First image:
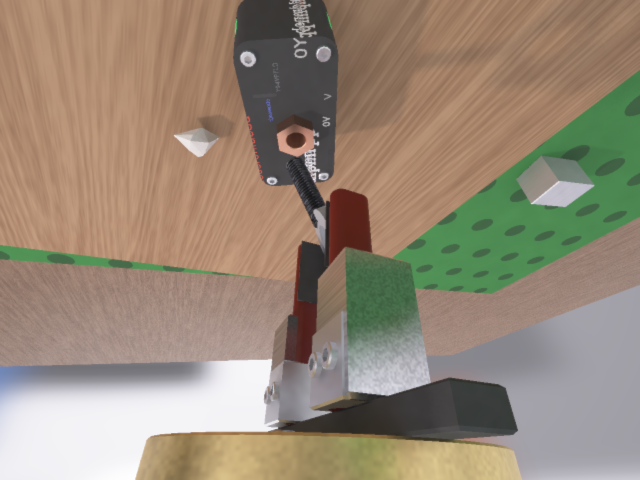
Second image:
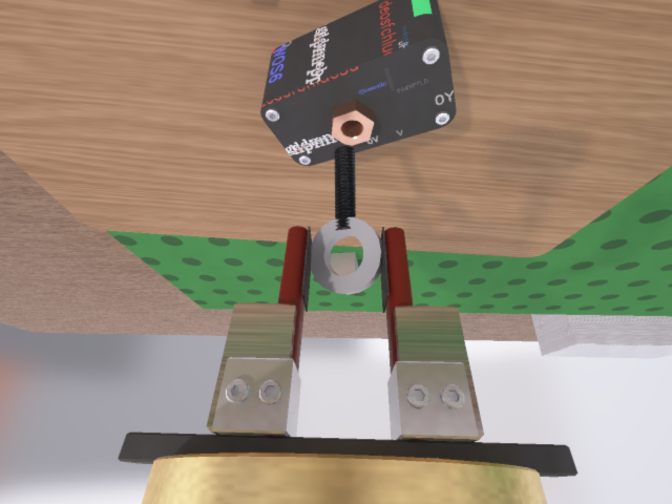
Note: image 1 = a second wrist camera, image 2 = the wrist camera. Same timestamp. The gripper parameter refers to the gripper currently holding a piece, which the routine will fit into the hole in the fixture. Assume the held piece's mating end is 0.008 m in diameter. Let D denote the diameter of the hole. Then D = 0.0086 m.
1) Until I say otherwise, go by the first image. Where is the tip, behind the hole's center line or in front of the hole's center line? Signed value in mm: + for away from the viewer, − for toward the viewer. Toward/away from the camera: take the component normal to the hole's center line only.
+2

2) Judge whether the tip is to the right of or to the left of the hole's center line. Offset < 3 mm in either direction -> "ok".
ok

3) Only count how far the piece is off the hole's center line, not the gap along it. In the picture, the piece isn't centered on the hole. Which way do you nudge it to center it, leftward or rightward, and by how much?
Rightward, 2 mm

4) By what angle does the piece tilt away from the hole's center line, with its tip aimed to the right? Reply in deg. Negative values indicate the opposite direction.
-16

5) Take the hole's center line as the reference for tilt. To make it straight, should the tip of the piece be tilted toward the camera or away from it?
The tip should be tilted 6° away from the camera.
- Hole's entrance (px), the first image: [296, 141]
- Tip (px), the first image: [294, 163]
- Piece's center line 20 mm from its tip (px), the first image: [312, 199]
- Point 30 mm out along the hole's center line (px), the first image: [301, 193]
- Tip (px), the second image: [344, 149]
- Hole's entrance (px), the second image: [352, 129]
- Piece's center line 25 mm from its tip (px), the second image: [345, 213]
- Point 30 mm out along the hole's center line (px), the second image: [352, 190]
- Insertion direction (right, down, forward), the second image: [0.02, -0.89, 0.46]
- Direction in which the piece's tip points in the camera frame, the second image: [0.00, -0.98, 0.18]
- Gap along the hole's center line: 11 mm
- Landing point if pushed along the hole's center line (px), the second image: [345, 128]
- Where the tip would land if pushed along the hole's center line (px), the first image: [292, 145]

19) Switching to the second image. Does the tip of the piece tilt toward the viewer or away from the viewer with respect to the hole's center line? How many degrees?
17° toward
